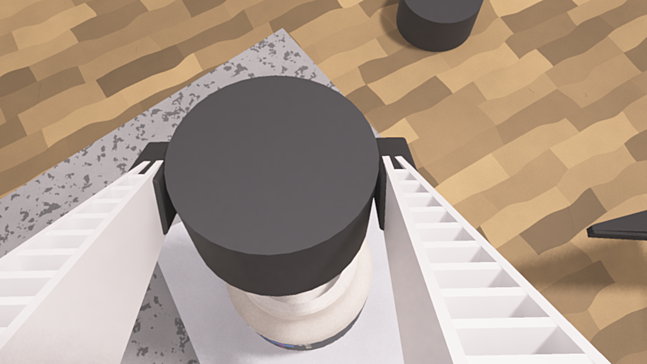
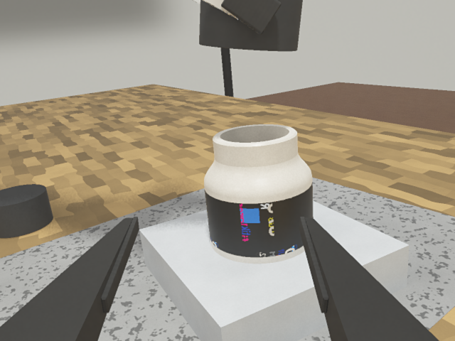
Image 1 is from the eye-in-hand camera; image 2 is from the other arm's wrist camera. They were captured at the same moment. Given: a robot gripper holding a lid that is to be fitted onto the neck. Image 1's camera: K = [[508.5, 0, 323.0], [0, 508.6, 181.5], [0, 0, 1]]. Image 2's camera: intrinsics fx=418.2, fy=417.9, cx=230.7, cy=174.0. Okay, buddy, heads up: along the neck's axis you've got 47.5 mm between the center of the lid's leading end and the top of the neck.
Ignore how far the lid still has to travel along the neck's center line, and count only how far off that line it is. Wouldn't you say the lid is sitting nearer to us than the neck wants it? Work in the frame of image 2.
No
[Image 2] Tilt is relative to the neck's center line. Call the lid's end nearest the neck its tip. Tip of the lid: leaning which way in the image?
Left
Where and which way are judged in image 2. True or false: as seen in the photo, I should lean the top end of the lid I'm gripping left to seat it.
True
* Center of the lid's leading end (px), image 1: (280, 210)
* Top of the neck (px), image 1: (294, 250)
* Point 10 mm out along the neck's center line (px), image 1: (293, 243)
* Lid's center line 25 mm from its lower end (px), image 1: (273, 164)
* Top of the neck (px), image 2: (254, 133)
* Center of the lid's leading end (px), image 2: (248, 47)
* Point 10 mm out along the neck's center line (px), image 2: (253, 116)
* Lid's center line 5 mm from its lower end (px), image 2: (248, 37)
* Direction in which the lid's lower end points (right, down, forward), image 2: [-0.06, 0.94, 0.34]
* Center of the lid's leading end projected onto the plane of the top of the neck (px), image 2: (253, 133)
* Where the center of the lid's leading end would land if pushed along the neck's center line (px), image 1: (291, 251)
